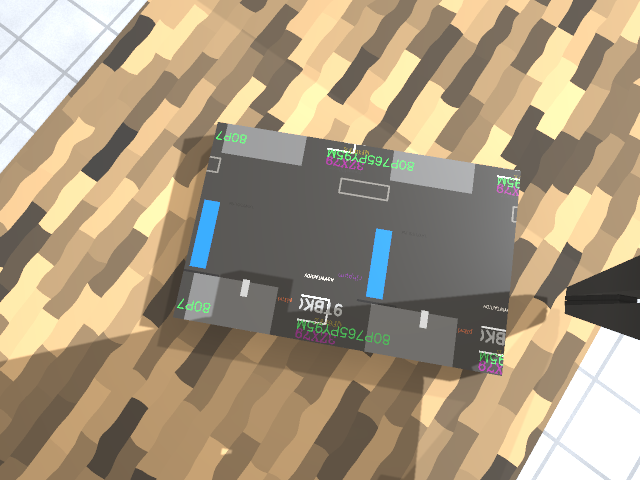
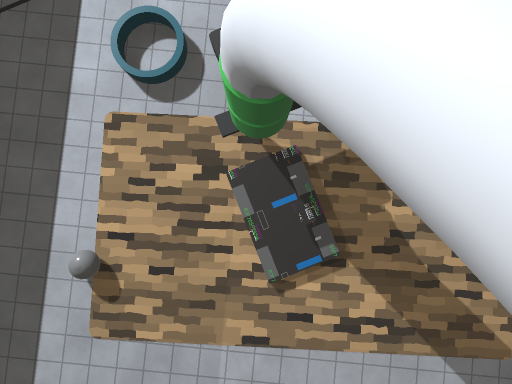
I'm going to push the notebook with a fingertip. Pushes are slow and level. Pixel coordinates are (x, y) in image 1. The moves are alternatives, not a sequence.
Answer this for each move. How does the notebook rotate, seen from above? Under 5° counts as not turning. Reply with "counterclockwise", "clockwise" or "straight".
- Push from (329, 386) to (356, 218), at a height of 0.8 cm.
straight
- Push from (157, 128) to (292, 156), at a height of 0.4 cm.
clockwise
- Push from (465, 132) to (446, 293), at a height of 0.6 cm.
clockwise
